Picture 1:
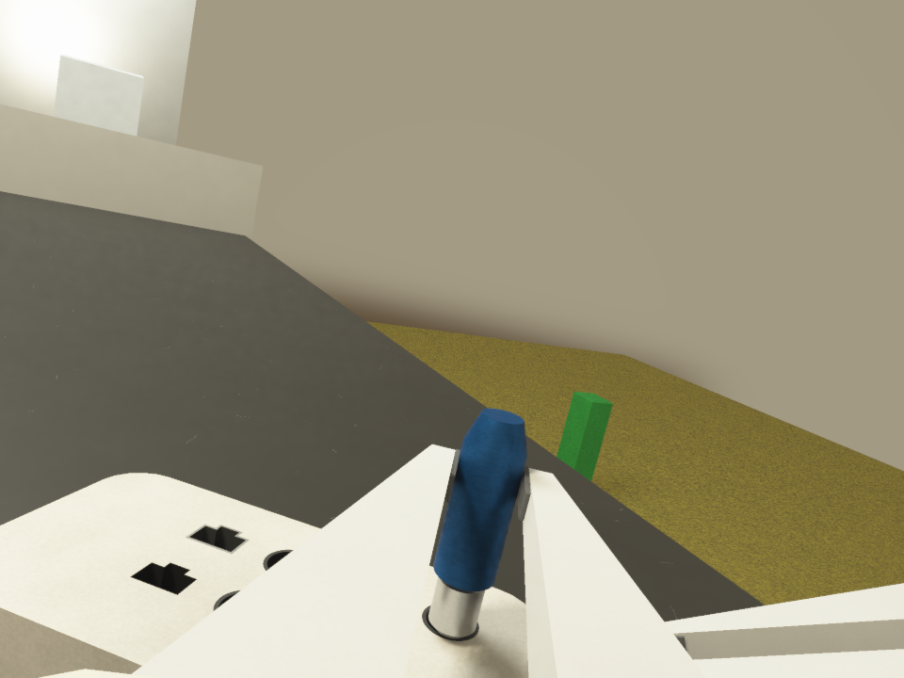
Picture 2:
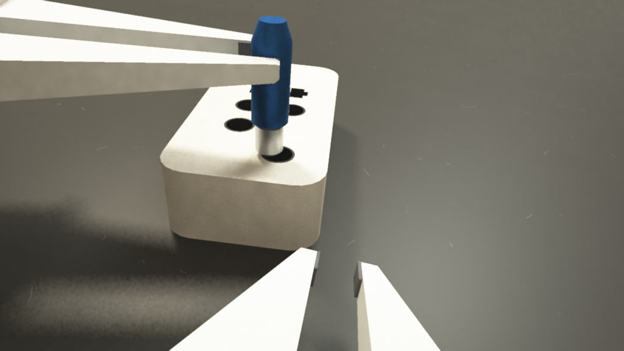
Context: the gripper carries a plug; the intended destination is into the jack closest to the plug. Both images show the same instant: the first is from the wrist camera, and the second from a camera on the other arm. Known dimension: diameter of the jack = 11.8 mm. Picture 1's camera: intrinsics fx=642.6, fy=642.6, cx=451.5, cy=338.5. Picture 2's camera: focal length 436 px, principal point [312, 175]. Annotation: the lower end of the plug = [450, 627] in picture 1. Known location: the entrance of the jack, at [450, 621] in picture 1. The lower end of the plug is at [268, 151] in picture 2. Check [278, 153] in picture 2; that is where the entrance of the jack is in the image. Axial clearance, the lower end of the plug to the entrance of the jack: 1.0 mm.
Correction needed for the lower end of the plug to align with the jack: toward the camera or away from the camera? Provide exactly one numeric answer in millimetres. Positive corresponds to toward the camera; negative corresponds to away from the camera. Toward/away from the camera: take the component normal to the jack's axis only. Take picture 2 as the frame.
0
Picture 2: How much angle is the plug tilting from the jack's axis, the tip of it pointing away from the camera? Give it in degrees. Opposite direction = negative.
0.0
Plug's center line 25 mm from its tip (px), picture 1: [475, 527]
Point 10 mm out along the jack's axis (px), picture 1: [459, 583]
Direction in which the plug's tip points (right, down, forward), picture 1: [-0.22, 0.96, 0.18]
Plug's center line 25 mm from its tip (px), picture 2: [270, 93]
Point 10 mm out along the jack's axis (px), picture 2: [278, 131]
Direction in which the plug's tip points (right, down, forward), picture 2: [-0.08, 0.83, 0.56]
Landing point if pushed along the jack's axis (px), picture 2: [268, 153]
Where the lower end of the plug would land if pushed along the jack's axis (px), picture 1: [449, 631]
